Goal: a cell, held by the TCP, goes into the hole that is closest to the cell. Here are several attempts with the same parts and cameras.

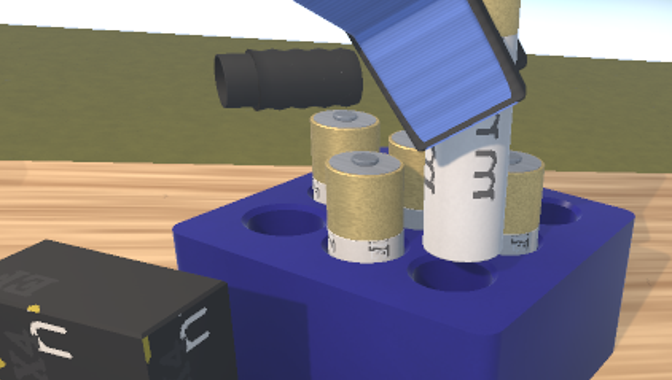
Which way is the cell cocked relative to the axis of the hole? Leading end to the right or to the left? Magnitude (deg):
0°
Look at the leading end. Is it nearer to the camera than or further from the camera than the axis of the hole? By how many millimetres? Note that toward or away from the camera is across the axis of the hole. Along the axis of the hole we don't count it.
Nearer, 2.5 mm
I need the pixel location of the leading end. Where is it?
[462, 246]

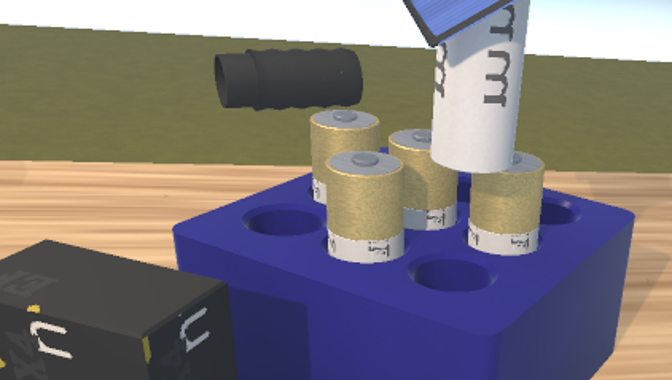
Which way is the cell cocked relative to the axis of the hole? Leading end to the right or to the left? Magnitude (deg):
Left, 2°
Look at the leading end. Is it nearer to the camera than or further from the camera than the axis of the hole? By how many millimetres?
Further, 1.1 mm
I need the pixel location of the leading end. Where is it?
[471, 160]

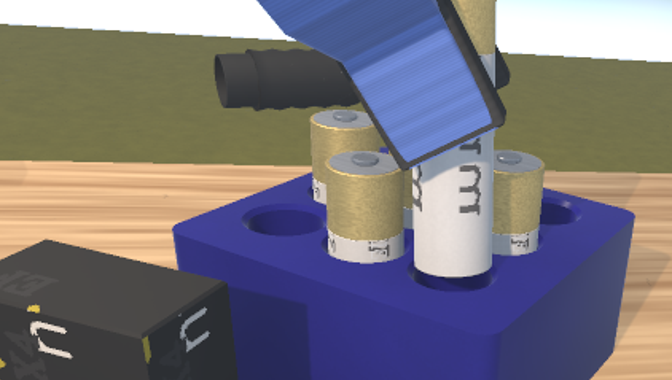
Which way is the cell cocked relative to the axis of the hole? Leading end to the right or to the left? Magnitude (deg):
Right, 3°
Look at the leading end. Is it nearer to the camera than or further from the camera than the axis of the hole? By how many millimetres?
0.0 mm
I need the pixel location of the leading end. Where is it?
[453, 264]

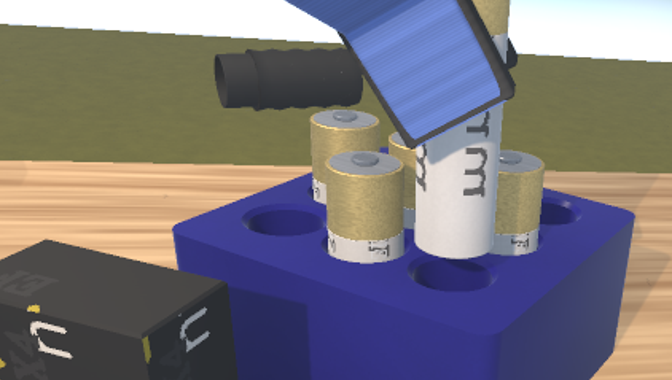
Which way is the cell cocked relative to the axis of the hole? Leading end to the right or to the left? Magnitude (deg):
0°
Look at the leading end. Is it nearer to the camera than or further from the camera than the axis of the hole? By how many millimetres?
0.0 mm
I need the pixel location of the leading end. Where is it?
[454, 243]

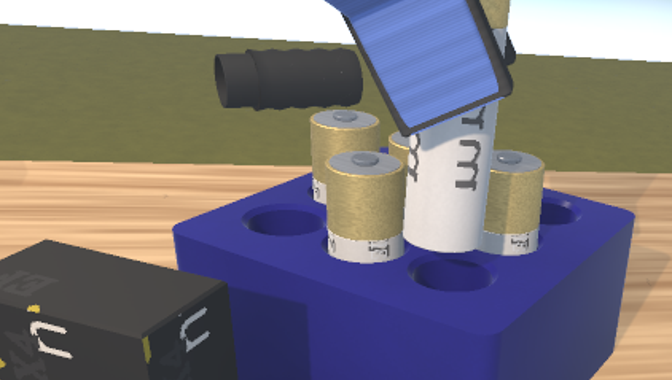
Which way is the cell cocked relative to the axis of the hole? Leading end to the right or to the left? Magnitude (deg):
Left, 3°
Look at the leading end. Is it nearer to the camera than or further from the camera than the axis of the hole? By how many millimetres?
Nearer, 0.1 mm
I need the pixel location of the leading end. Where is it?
[442, 239]

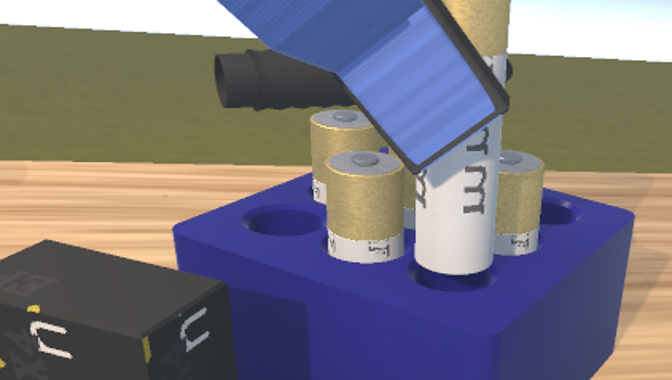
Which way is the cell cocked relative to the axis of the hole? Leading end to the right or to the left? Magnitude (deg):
0°
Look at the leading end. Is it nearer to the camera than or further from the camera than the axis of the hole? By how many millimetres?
Nearer, 0.2 mm
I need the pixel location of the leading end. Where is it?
[453, 258]

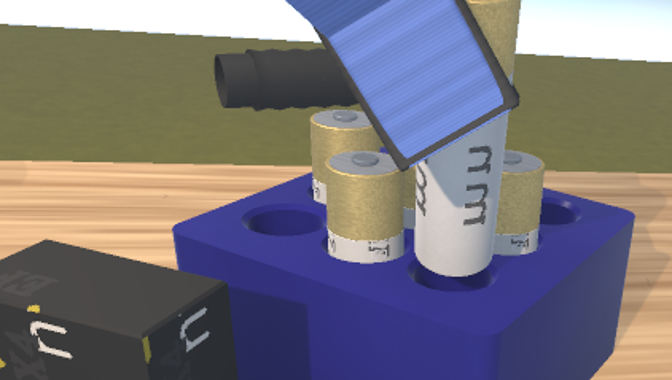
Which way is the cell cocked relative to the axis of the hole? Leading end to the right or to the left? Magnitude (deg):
Left, 1°
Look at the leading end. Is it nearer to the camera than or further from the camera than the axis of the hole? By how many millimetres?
Nearer, 0.4 mm
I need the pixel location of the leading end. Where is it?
[454, 251]

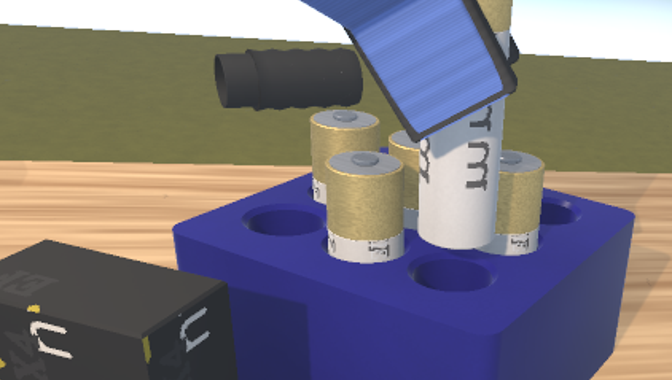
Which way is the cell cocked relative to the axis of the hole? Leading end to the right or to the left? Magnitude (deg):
0°
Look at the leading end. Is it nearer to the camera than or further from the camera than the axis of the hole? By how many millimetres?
Further, 5.5 mm
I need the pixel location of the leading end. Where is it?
[456, 233]
